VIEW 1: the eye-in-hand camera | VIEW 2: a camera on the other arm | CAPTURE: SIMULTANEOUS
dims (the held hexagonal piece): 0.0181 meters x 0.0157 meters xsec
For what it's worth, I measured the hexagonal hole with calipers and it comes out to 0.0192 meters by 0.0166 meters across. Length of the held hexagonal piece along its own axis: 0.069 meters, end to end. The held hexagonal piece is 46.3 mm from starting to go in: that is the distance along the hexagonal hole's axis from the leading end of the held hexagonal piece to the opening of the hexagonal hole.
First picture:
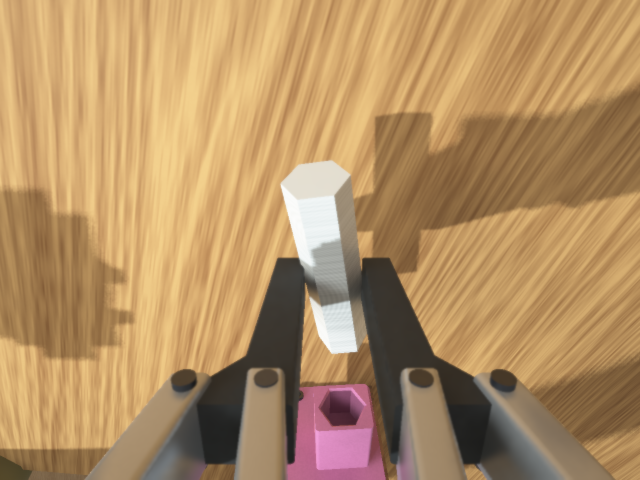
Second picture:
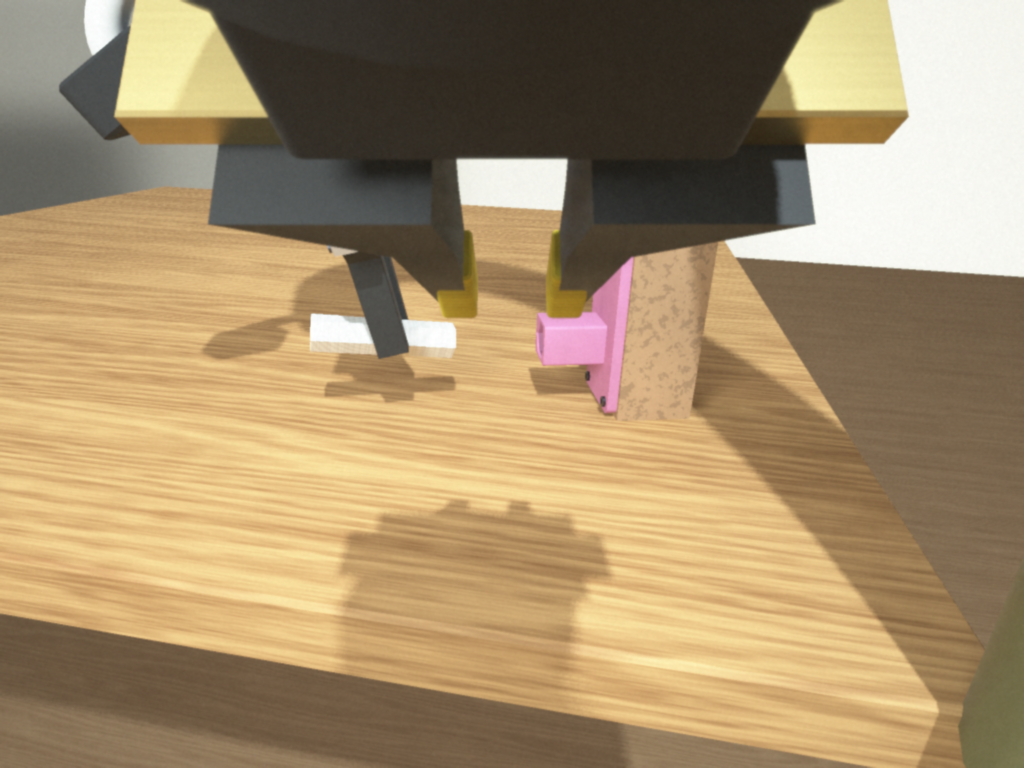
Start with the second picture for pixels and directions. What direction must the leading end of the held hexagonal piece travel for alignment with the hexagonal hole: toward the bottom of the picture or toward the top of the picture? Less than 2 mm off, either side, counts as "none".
none
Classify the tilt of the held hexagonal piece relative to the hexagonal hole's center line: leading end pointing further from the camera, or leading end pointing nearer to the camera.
further
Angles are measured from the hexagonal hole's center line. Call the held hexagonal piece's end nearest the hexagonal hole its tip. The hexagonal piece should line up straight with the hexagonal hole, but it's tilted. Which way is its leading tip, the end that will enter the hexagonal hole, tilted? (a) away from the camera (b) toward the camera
a
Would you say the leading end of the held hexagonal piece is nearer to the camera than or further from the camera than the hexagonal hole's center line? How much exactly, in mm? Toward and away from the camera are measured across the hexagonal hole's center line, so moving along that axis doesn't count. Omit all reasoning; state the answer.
nearer, 0.9 mm
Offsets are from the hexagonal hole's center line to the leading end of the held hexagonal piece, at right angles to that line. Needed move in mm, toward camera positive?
-0.9 mm
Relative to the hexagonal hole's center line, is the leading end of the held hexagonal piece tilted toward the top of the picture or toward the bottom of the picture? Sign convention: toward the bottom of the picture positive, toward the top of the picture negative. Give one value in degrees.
4.1
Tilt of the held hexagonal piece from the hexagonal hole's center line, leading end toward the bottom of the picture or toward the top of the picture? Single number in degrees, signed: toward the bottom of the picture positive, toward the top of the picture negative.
4.1
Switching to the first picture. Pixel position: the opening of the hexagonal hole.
(342, 406)
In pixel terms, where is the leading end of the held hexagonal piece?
(343, 333)
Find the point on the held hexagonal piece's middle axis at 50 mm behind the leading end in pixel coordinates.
(325, 234)
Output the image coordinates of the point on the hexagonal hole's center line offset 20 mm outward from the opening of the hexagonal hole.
(343, 377)
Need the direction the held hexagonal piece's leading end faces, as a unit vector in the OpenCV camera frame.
[0.14, 0.72, 0.68]
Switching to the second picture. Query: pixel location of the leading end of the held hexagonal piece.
(451, 340)
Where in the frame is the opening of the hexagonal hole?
(540, 339)
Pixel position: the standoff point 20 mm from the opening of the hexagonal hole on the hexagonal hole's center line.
(502, 339)
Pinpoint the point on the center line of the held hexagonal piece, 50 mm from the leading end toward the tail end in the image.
(352, 334)
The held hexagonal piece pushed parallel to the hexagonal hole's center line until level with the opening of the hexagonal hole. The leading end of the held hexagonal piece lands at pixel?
(540, 338)
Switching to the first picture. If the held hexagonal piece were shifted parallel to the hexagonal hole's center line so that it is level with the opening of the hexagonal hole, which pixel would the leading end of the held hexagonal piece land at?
(340, 407)
